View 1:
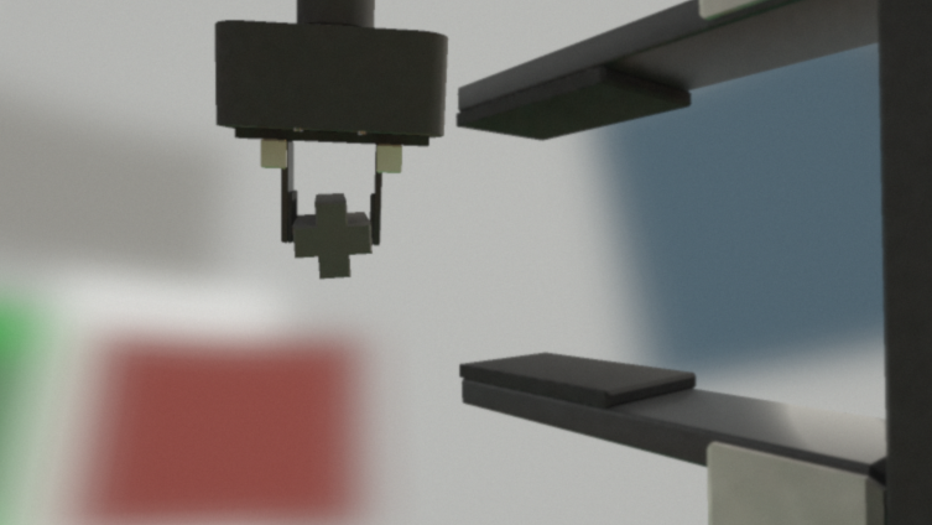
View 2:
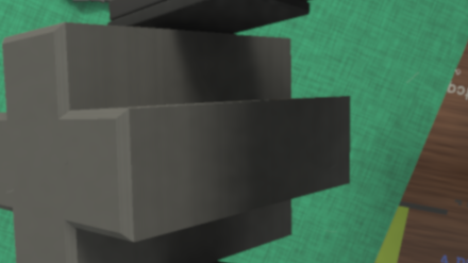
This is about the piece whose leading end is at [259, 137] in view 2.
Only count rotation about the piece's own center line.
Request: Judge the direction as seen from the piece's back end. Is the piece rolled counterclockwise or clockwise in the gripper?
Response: clockwise
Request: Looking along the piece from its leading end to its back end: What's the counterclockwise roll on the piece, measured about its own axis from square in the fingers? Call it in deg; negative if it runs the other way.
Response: 4
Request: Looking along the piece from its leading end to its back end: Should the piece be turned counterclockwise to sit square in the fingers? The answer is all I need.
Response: no
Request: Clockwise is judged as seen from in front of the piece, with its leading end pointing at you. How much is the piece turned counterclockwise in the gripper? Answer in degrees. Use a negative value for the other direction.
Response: 4
